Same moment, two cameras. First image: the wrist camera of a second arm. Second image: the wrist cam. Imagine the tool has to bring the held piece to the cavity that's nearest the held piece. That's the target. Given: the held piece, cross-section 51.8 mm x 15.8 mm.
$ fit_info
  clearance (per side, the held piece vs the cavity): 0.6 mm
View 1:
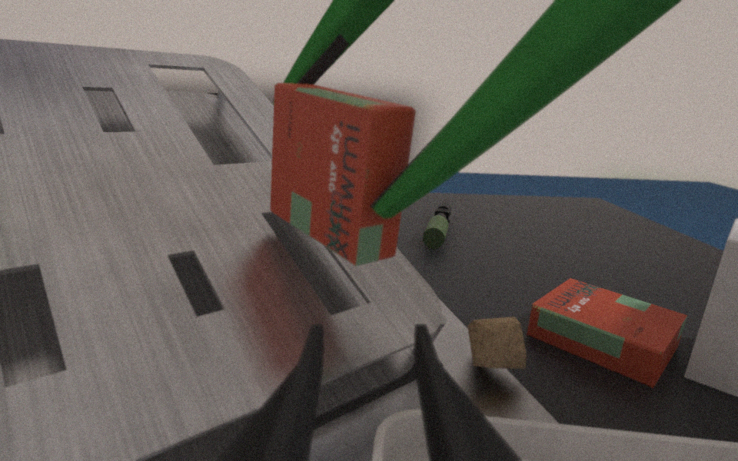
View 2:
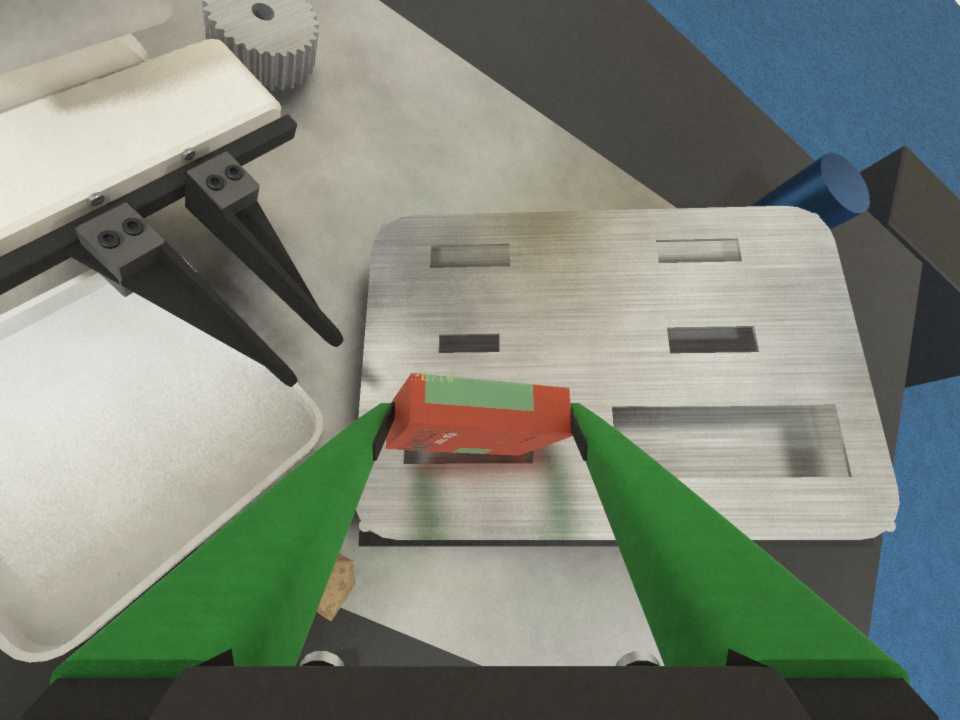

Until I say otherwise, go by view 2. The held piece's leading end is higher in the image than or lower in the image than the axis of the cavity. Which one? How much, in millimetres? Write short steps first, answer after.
Leading end at (454,432), cavity at (468,442)
Gap along the axis ≈ 15.2 mm
Pushed straight in, it lands at (457,439)
Its miss has a component of 3.5 px toward the top of the picture
Scale that way ≈ 2.43 px/mm
Offset = 3.5 / 2.43 = 1.4 mm
Final answer: higher, 1.4 mm
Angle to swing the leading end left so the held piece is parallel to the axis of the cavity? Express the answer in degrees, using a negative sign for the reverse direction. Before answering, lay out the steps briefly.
Leading end at (454,432)
30 mm back along its center line: (478,416)
If it were straight, that would be at (445,414)
The difference has a component of 32.4 px right
At about 3.03 px/mm, that's 32.4 / 3.03 = 10.7 mm
Its tail end leans asin(10.7 / 30) = 21° that way, so its leading end points left
Final answer: -21
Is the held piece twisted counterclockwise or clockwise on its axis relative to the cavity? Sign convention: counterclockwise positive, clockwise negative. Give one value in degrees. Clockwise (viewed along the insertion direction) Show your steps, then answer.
Across its leading end, its midline runs from (453,450) to (454,414)
Matched to the cavity, that would run from (453,450) to (454,414)
So it's rolled about 0°
Final answer: 0
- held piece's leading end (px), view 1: (327,233)
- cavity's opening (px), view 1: (313,255)
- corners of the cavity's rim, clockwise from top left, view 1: (261,213), (299,207), (371,302), (330,315)
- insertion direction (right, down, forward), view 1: [-0.32, 0.75, 0.58]
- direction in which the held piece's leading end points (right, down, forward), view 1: [-0.11, 0.93, 0.36]
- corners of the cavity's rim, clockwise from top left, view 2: (405,422), (532,421), (533,463), (403,463)
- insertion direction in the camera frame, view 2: [0.04, 0.32, 0.95]
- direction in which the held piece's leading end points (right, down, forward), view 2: [-0.32, 0.30, 0.90]
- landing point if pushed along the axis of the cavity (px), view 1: (315,264)
